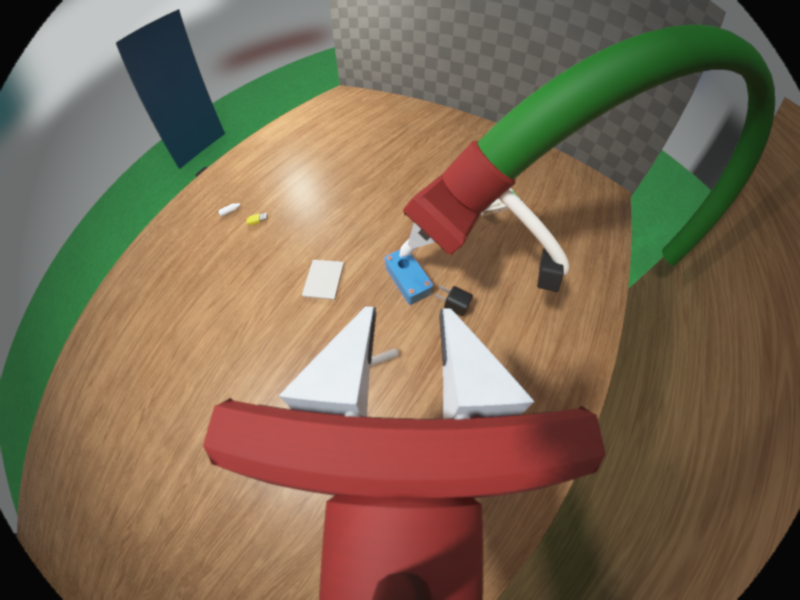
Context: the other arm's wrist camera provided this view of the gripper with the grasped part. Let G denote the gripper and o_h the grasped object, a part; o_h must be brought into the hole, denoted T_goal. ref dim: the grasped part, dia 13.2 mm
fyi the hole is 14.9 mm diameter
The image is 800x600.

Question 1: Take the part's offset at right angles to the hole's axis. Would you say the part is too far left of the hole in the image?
Yes
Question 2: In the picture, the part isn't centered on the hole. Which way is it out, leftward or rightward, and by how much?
Leftward, 3 mm
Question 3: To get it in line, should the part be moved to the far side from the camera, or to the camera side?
To the camera side, 2 mm.
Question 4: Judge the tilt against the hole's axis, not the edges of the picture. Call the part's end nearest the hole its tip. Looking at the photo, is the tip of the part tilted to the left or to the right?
To the left.
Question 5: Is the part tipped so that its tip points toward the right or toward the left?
Its tip points toward the left.
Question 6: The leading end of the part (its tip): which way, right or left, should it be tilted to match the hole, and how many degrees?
Right, 32°
